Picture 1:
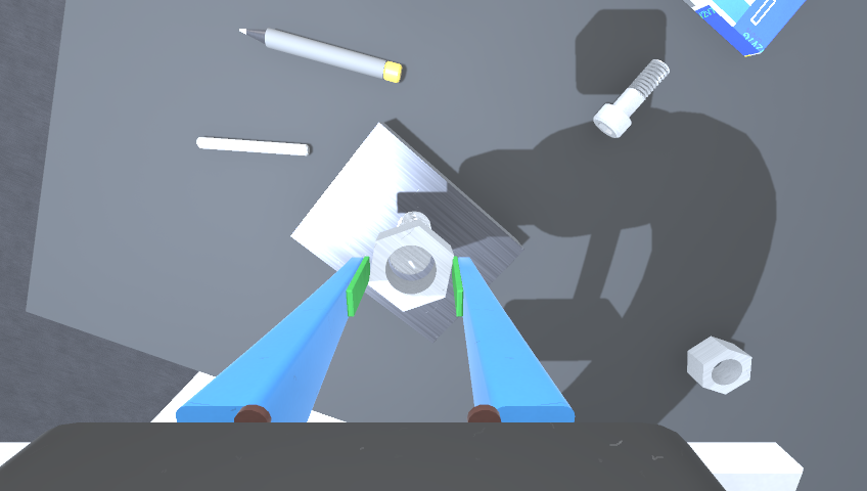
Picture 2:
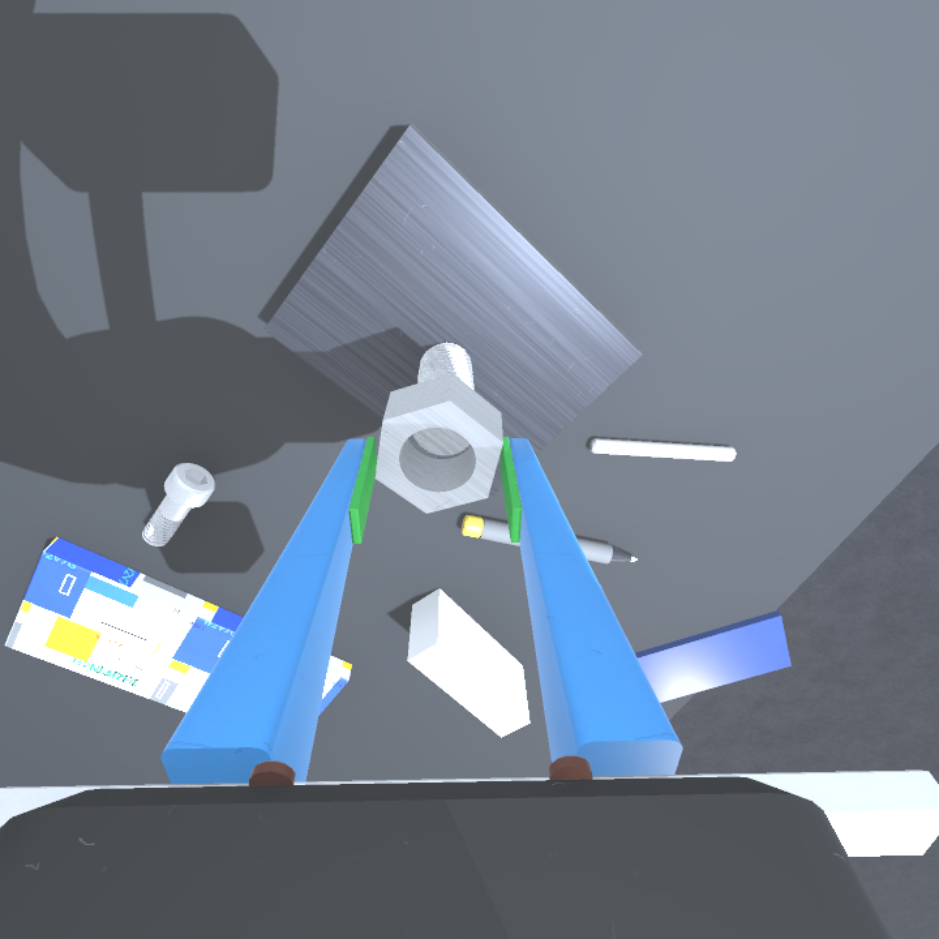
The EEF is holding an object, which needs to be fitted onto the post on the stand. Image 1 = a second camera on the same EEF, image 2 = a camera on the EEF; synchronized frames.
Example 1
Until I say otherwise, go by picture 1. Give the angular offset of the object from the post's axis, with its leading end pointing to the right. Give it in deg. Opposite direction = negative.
-1

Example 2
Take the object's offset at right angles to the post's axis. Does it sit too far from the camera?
Yes.

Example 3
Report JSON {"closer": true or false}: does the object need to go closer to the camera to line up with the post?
{"closer": true}

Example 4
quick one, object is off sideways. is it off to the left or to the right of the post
to the right

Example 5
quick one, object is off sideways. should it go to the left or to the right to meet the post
to the left
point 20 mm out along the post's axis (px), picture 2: (443, 461)
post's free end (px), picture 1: (409, 255)
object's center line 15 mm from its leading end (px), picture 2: (437, 456)

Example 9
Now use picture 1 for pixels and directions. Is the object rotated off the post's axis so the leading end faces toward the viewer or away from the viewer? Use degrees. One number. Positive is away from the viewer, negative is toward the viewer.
+4

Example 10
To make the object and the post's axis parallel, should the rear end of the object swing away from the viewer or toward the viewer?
away
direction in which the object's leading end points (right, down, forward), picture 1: [-0.04, -0.25, 0.97]
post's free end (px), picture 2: (444, 428)
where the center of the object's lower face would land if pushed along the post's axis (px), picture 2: (441, 426)
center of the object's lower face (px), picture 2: (440, 429)
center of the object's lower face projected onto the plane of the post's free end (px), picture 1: (411, 257)
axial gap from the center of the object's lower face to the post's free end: 2 mm
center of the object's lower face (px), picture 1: (411, 258)
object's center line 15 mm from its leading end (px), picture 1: (411, 268)

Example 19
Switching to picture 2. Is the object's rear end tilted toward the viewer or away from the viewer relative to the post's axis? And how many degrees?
away, 4°

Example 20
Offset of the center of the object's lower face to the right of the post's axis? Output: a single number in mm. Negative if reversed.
-1

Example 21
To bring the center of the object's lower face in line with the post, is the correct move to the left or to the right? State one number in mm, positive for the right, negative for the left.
+1
